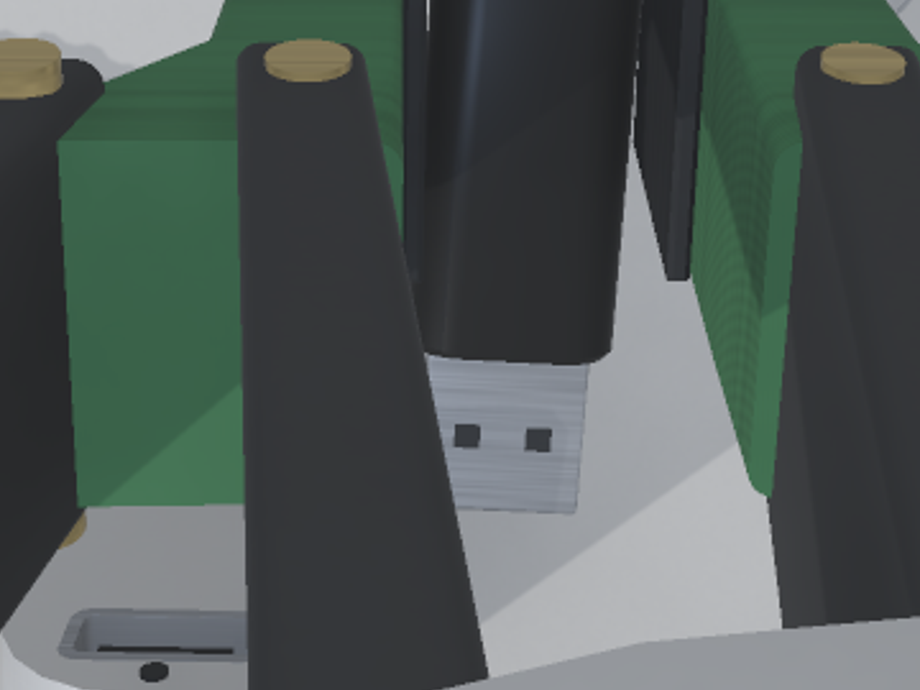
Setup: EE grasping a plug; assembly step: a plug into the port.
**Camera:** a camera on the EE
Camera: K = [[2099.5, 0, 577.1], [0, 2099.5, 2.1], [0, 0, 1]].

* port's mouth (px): [166, 635]
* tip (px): [495, 501]
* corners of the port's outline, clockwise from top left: [85, 615], [259, 618], [250, 655], [71, 651]
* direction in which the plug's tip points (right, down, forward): [-0.08, 0.99, 0.11]
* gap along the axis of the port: 7 mm
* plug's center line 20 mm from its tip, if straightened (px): [502, 249]
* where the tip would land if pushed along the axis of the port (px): [492, 581]

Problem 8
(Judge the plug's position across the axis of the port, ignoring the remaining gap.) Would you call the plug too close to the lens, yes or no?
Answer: No

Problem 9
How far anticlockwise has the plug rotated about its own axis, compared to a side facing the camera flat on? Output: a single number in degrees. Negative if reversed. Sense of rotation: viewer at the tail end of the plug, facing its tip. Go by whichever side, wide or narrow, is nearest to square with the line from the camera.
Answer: 5

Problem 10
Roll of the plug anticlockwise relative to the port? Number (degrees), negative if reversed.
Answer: 3

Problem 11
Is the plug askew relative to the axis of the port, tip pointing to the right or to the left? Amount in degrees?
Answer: 3 degrees left

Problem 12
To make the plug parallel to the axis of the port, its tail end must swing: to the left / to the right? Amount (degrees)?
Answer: 3 degrees left

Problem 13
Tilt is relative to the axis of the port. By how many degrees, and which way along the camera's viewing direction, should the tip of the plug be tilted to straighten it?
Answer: 6° away from the camera
